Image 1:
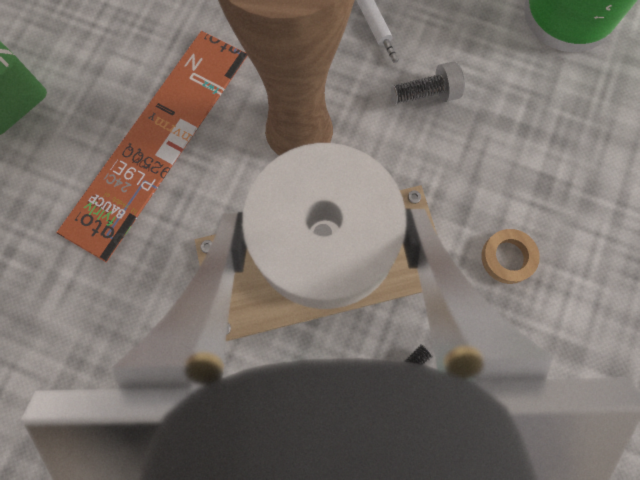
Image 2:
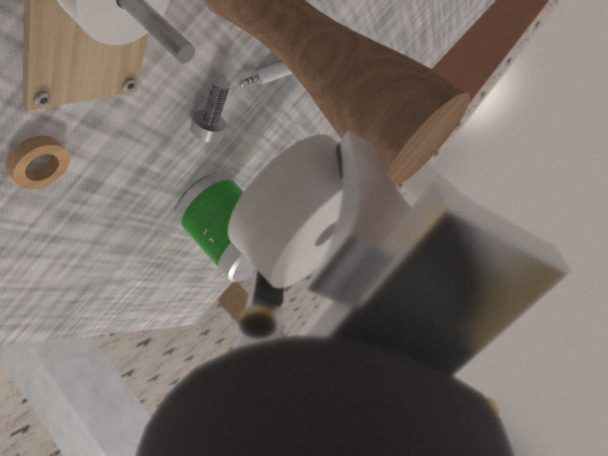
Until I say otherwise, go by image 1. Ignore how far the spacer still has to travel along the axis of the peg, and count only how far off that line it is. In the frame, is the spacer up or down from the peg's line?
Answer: It's down from the line in the frame.
